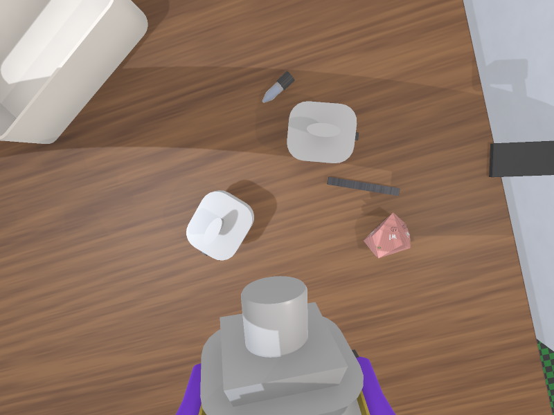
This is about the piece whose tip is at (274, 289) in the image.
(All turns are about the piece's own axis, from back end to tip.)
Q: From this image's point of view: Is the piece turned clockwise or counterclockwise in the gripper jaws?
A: Counterclockwise
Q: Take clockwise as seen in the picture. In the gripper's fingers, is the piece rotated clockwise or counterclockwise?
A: Counterclockwise
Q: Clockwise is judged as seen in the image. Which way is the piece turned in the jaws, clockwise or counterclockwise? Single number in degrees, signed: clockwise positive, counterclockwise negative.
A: -10
